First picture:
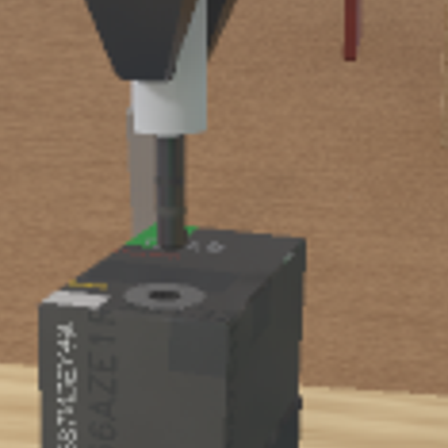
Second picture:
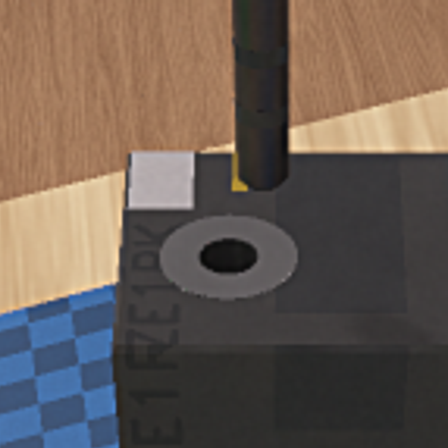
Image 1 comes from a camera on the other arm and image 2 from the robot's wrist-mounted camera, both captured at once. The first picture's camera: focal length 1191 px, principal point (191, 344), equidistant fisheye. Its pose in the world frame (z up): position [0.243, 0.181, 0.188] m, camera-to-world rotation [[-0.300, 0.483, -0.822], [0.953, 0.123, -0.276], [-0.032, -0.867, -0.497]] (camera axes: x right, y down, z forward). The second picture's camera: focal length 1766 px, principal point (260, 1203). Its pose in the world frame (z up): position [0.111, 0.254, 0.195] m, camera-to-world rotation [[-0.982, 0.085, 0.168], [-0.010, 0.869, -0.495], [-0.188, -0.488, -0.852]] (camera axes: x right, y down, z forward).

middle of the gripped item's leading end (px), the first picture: (171, 247)
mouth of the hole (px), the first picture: (164, 295)
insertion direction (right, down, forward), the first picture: [-0.02, 0.94, 0.34]
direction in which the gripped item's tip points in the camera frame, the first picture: [0.01, 0.94, 0.34]
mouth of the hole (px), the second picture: (228, 256)
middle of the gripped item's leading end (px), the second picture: (263, 181)
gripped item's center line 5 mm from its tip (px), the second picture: (262, 100)
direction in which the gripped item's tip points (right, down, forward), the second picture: [0.02, 0.52, 0.85]
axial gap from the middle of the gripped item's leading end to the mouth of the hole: 5 mm
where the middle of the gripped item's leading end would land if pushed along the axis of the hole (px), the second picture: (263, 256)
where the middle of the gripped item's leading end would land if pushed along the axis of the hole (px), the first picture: (171, 290)

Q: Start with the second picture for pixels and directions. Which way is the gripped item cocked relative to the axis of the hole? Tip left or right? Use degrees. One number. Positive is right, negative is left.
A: 0

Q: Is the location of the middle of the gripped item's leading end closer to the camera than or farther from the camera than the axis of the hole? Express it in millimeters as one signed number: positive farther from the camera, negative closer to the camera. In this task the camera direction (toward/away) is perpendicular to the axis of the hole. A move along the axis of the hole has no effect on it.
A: 0

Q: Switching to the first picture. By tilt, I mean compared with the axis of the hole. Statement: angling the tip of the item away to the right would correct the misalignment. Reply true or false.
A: false

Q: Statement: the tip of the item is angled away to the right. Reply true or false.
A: true

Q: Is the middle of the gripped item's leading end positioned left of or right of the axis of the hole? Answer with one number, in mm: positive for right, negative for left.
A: 1

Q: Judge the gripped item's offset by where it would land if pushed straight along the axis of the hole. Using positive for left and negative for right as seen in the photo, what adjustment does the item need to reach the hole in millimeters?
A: +1 mm

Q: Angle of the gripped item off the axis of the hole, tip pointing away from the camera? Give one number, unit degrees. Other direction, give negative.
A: 0
